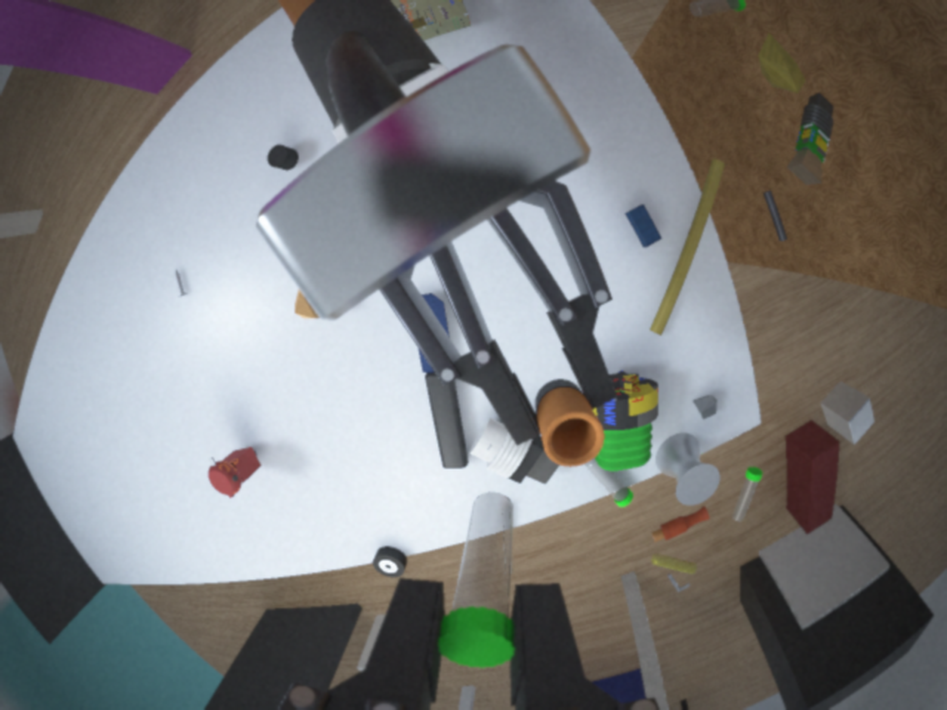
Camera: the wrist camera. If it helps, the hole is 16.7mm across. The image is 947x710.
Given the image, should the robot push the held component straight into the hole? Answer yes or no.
No. Swing the held component's tail end 2 degrees right, pivoting on its leading end. Move the held component 31.5 mm right and 12.7 mm closer to the camera. Then guide it straight in.
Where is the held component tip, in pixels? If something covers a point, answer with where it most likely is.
(493, 506)
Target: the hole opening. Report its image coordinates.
(574, 440)
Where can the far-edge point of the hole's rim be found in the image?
(576, 460)
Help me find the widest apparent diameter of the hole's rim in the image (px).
47 px
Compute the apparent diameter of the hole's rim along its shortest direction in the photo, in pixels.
40 px
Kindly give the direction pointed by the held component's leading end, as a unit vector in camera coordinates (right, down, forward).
[0.13, -0.27, 0.95]
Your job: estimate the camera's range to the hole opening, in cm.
13.8 cm
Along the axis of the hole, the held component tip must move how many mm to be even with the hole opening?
14.1 mm
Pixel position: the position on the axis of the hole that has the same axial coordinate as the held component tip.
(582, 460)
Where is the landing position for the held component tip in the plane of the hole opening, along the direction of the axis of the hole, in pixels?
(493, 484)
